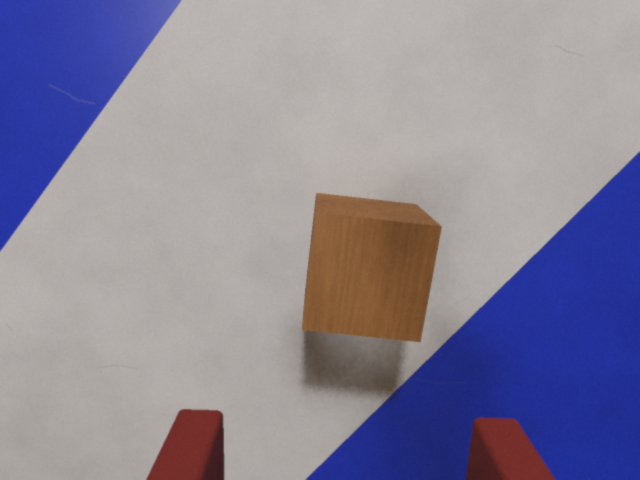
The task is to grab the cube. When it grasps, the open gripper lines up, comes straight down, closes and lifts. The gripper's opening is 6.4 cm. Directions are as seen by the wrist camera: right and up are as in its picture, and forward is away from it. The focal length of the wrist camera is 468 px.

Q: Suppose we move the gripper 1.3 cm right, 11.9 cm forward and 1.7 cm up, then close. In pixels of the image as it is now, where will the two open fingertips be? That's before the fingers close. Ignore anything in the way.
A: (296, 311) and (419, 314)

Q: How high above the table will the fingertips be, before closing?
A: 1.9 cm

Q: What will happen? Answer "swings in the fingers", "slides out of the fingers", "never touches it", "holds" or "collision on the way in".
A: holds

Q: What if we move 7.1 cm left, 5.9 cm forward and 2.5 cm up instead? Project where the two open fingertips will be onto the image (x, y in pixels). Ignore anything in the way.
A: (74, 313) and (239, 318)

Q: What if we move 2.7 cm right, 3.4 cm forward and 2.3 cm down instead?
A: (325, 470) and (515, 476)

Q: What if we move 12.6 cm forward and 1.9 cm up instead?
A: (273, 305) and (393, 309)

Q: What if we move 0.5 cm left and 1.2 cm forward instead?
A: (217, 426) and (438, 433)
